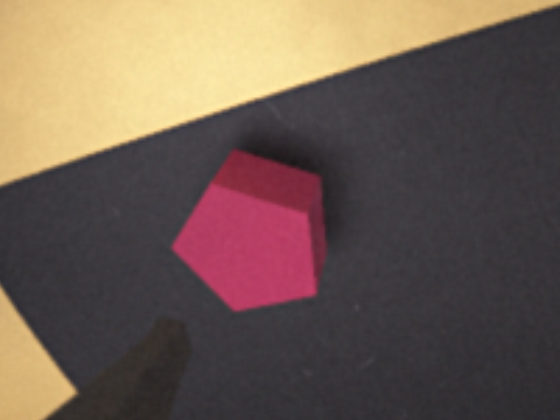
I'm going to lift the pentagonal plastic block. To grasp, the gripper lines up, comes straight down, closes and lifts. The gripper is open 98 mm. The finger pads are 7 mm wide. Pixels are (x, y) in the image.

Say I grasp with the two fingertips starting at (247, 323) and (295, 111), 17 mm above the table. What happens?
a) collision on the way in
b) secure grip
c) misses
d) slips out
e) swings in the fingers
b
